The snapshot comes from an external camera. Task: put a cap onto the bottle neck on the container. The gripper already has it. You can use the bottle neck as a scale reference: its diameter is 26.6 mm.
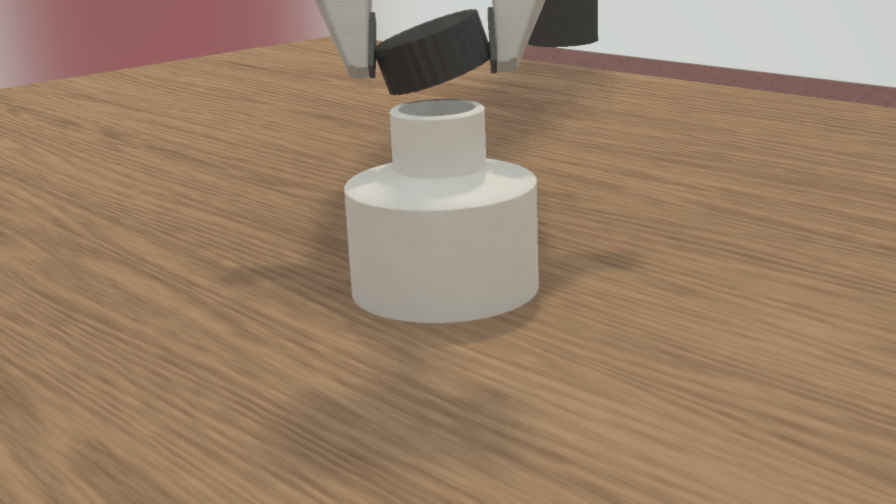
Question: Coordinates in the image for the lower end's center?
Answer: (441, 73)

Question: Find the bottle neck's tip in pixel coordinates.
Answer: (436, 108)

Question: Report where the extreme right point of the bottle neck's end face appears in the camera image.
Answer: (482, 105)

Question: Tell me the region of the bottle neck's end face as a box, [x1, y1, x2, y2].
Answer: [391, 98, 482, 117]

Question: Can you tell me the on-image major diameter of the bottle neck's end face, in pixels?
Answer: 91

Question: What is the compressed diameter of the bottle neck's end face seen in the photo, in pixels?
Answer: 18

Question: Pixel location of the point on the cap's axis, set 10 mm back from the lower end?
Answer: (428, 41)

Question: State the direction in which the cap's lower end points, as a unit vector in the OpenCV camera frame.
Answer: [0.35, 0.89, 0.31]

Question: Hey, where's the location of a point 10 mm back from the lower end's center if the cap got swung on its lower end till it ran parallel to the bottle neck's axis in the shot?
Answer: (439, 39)

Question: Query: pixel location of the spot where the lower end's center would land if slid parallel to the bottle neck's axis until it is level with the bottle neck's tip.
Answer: (441, 96)

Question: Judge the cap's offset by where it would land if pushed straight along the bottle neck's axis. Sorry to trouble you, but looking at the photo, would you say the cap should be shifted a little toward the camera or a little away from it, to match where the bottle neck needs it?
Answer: toward

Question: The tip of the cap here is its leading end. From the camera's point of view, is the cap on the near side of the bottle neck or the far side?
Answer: The far side.

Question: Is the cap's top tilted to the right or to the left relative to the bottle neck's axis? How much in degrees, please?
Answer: 18° left

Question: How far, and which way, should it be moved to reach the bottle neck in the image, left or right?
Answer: 1.6 mm left
